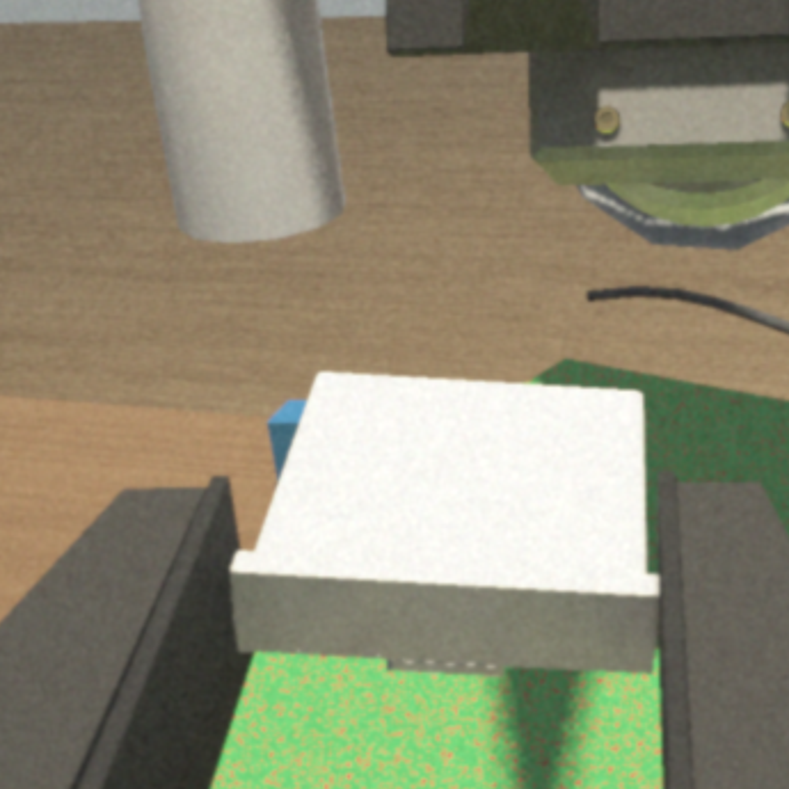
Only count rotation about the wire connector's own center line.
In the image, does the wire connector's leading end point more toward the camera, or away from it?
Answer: away
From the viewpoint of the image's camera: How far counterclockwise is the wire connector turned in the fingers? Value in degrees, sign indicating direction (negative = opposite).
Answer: -5
